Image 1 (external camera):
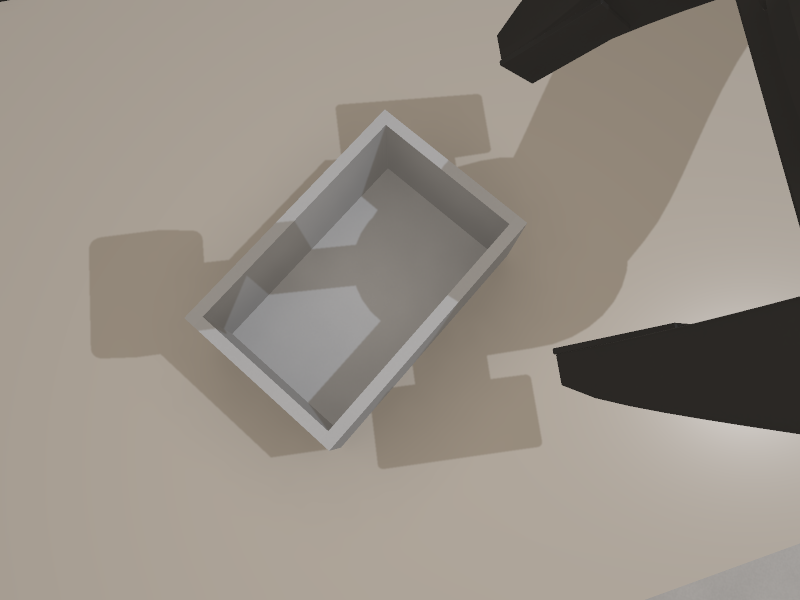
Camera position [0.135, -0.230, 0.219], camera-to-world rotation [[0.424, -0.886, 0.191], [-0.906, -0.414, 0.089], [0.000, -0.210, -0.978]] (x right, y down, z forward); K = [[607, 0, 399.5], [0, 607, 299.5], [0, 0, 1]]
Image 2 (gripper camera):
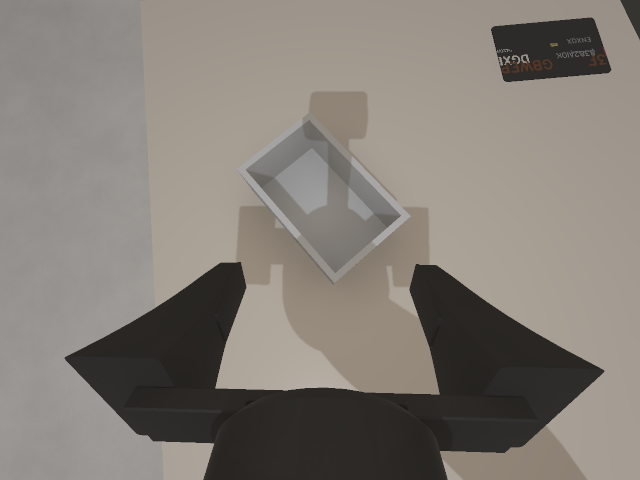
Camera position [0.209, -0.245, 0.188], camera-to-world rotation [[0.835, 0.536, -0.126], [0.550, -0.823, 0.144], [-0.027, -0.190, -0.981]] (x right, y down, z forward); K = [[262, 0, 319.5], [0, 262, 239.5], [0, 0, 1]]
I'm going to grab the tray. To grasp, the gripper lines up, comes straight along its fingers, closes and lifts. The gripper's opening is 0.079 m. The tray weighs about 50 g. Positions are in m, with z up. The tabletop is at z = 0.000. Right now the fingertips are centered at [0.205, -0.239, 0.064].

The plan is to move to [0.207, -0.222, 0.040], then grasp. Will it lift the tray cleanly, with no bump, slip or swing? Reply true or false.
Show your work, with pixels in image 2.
Open fingertips: [276, 253] and [416, 255]
Their height above the table: 0.040 m
Way in: clear.
The fingers overlap it by 0.003 m from their tips.
They meet a corner or a slope.
That's too steep for friction to hold.
Answer: false
